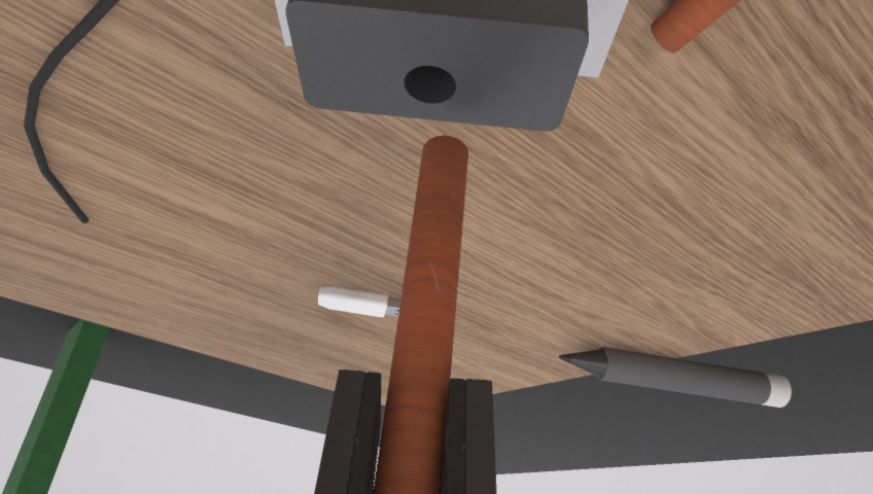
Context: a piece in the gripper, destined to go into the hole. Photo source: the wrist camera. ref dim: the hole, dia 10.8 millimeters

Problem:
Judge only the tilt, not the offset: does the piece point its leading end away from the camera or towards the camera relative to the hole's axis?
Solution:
away
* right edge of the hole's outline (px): (456,88)
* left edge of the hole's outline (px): (404,81)
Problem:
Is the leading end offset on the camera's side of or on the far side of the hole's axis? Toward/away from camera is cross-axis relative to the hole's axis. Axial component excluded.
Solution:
far side
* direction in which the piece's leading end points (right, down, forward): [0.09, -0.81, 0.58]
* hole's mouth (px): (430,85)
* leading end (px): (445,152)
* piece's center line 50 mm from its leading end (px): (419,387)
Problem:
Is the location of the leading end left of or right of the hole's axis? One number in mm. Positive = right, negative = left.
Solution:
+4.7
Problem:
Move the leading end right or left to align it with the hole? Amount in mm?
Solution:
left, 4.7 mm
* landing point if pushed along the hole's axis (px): (450,102)
